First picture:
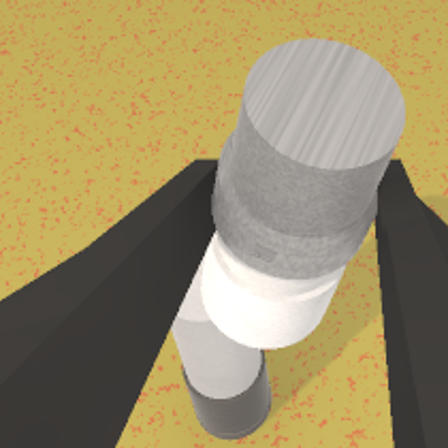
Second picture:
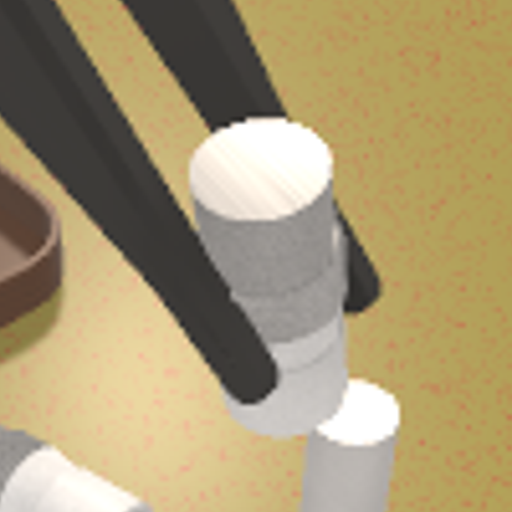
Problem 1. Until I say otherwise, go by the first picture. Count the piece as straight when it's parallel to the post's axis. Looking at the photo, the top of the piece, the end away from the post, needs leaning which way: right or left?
left

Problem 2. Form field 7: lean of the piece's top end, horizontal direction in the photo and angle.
Right, 11°

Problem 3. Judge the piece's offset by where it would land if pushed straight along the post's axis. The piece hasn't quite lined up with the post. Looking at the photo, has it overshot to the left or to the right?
It has overshot to the right.

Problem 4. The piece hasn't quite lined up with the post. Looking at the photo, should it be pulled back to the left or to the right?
It should be pulled back to the left.

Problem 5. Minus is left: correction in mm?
-11.9 mm

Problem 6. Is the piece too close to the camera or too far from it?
Too close
